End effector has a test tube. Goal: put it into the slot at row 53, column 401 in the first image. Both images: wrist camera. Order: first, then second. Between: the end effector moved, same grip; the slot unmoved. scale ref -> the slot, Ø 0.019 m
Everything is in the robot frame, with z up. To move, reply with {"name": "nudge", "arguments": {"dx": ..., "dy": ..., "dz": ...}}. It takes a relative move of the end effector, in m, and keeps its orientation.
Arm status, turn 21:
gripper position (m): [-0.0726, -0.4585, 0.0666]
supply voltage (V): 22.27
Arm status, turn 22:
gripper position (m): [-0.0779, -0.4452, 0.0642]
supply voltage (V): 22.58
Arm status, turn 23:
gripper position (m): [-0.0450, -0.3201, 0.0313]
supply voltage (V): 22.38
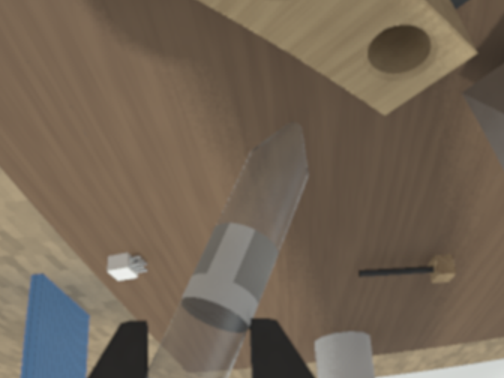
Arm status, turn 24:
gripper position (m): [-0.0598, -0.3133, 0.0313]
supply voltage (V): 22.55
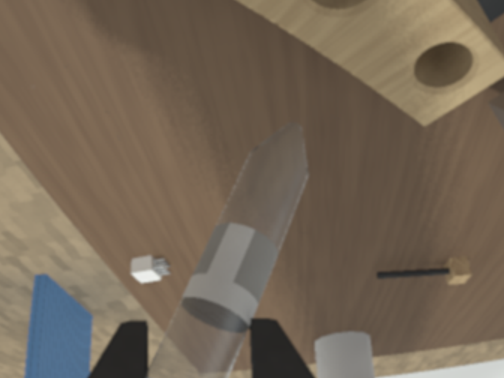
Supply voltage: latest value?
22.55 V
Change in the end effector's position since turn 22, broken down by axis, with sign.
[0.0181, 0.1319, -0.0329]
